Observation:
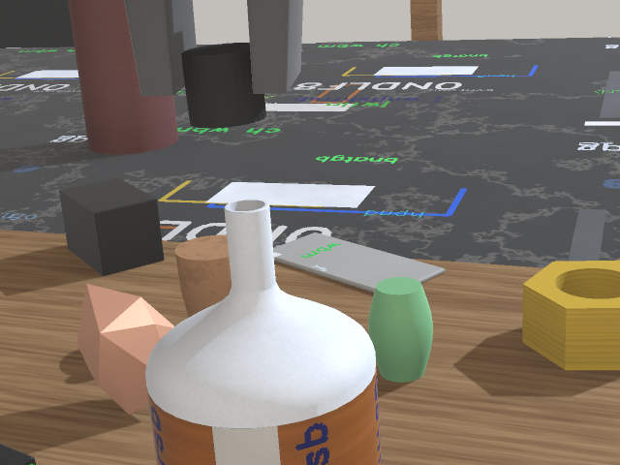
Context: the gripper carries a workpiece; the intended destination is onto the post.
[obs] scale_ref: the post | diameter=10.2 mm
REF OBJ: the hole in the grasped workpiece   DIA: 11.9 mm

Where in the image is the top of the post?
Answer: (246, 205)
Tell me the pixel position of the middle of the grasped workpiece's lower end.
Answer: (228, 119)
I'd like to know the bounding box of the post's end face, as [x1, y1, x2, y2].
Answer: [224, 198, 269, 212]
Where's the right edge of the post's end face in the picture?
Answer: (269, 203)
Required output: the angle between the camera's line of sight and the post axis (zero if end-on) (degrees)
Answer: 73
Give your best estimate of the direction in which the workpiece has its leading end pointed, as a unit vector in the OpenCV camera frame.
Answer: [0.09, 0.94, 0.31]
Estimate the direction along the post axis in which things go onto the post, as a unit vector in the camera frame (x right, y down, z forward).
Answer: [0.07, 0.94, 0.33]
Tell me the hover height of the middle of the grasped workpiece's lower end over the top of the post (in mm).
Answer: 22
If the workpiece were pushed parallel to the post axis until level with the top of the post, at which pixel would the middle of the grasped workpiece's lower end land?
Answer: (237, 219)
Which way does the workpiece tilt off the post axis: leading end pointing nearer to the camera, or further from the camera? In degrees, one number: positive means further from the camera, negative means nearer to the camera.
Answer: -1
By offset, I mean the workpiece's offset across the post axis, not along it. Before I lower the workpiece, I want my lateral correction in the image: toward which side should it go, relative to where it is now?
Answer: The right.
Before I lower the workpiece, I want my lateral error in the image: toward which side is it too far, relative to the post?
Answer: The left.
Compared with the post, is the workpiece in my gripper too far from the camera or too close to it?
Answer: It's too close to the camera.
